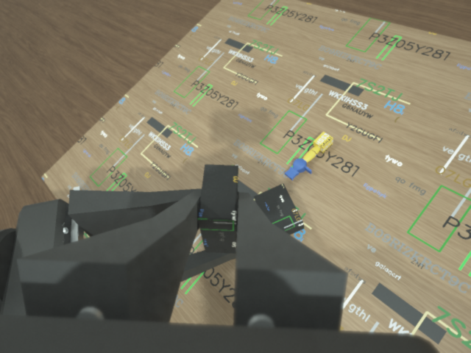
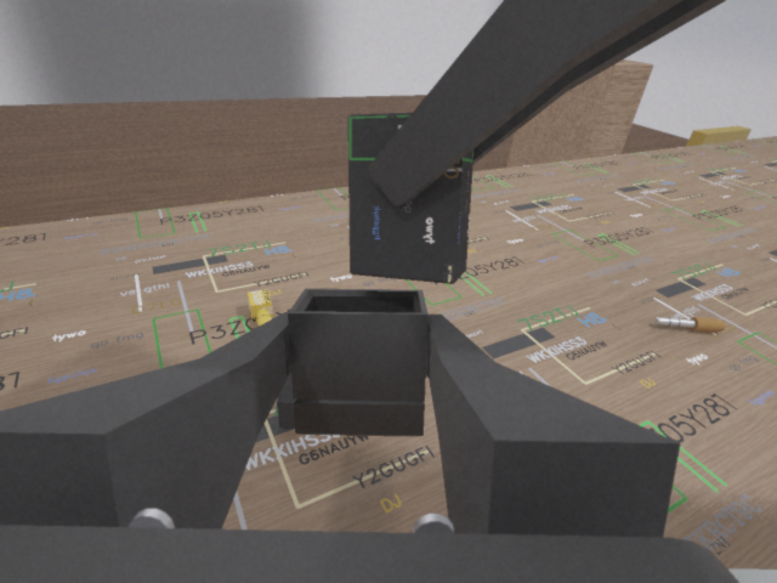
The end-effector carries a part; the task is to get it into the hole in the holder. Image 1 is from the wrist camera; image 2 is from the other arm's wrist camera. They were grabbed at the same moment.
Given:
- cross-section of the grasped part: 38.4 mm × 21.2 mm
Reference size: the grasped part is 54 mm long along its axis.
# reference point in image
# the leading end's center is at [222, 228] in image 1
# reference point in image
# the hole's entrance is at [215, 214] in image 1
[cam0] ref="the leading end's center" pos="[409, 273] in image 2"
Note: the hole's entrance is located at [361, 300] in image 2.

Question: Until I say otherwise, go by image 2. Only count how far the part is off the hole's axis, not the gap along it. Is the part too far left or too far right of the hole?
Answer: right
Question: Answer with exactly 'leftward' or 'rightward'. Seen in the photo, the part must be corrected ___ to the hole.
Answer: leftward
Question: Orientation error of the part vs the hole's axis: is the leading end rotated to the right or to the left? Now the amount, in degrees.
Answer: 0°
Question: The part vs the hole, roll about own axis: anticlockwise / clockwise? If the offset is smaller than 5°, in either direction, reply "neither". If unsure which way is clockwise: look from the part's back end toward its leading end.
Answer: clockwise
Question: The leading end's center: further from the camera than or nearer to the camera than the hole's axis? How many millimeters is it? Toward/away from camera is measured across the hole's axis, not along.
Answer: 1.0 mm further
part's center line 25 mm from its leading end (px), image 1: [221, 212]
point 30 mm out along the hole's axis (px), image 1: [212, 195]
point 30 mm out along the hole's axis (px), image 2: [360, 219]
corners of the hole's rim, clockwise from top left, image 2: [313, 291], [413, 292], [415, 310], [301, 309]
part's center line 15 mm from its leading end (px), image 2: [410, 232]
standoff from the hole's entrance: 10.1 mm
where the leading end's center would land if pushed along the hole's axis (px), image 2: [408, 299]
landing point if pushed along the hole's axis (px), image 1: [223, 233]
